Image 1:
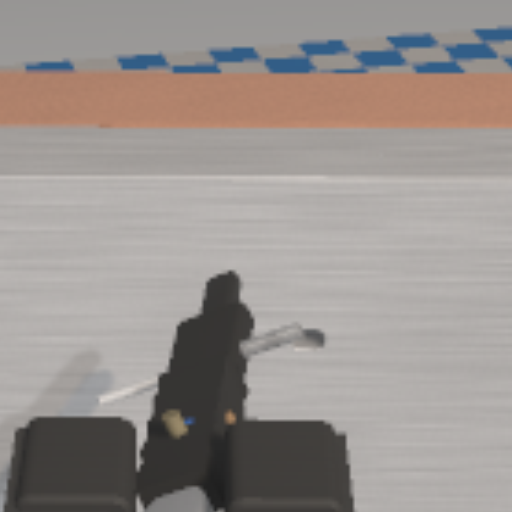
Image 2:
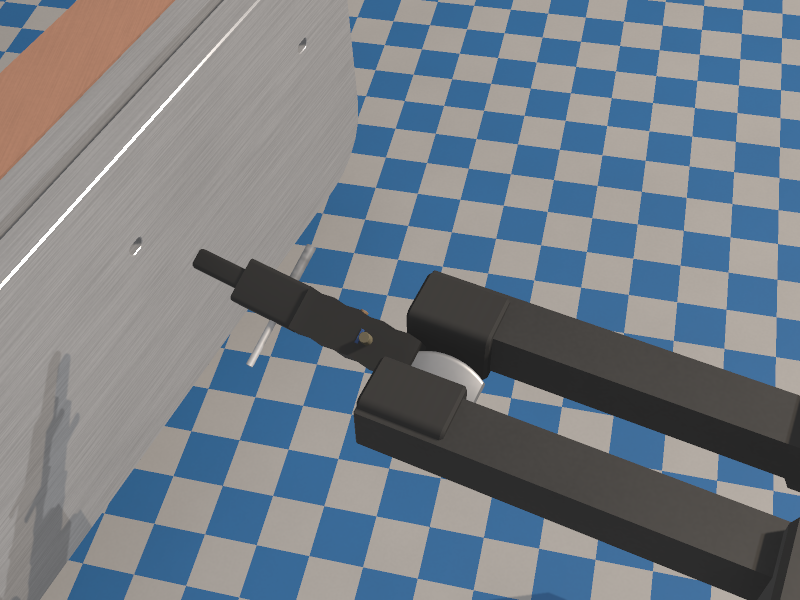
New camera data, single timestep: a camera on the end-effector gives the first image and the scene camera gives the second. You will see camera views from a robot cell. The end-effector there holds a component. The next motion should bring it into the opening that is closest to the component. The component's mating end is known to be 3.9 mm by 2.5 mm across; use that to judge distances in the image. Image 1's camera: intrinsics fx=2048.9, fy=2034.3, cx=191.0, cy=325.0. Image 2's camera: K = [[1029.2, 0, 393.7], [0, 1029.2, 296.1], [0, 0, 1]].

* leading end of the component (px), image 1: (224, 282)
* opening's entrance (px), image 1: (308, 340)
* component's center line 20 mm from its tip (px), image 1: (207, 367)
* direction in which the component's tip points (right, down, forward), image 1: [0.11, -0.48, 0.87]
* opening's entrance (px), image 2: (136, 246)
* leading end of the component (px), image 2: (198, 258)
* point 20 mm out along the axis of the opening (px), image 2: (214, 277)
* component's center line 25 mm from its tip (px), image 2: (311, 314)
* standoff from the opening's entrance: 28 mm
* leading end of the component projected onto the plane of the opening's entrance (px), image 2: (75, 211)
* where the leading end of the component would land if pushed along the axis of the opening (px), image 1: (229, 188)
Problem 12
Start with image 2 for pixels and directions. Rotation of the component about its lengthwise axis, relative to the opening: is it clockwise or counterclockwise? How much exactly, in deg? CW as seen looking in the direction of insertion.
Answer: 24° counterclockwise
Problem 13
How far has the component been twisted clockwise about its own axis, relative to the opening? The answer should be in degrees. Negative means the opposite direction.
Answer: -24
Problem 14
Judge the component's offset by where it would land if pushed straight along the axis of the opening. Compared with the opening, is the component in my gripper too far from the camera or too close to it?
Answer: It's too close to the camera.
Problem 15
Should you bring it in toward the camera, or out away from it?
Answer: Out away from it
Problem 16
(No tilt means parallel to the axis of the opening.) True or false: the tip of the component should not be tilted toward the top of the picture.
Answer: True
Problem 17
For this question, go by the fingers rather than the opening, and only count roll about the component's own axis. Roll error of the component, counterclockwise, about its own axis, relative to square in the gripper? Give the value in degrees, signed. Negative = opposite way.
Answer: 26
